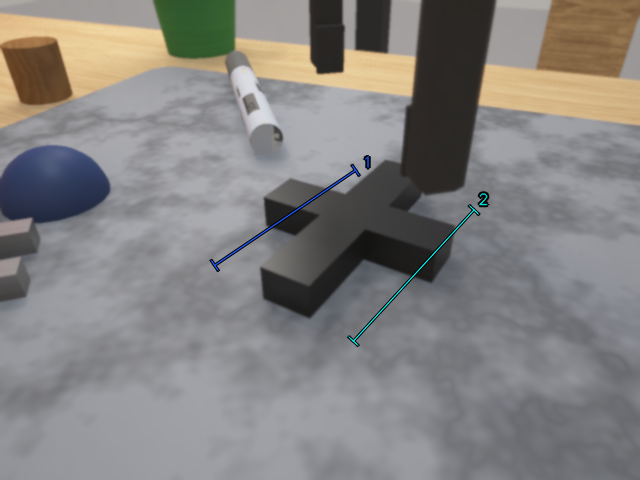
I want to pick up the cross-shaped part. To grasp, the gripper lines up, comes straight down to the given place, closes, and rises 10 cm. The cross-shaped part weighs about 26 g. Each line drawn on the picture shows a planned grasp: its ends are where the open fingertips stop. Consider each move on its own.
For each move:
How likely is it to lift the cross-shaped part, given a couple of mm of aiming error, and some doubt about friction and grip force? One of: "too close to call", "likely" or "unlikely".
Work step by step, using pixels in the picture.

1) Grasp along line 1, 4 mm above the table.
Open fingertips: (214, 265) and (355, 170)
Way in: clear.
The fingers overlap it by 9 mm from their tips.
Width at the pads: 17 mm
Once gripped, the pads press on it head-on.
Weight: about 26 g
Center of mass: (354, 225), 26 mm horizontally from the middle of where it's gripped
The pads can hold that.
Answer: likely

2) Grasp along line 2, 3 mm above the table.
Open fingertips: (353, 341) and (474, 209)
Way in: clear.
The fingers overlap it by 9 mm from their tips.
Width at the pads: 16 mm
Once gripped, the pads press on it head-on.
Weight: about 26 g
Center of mass: (354, 225), 30 mm horizontally from the middle of where it's gripped
The pads can hold that.
Answer: likely
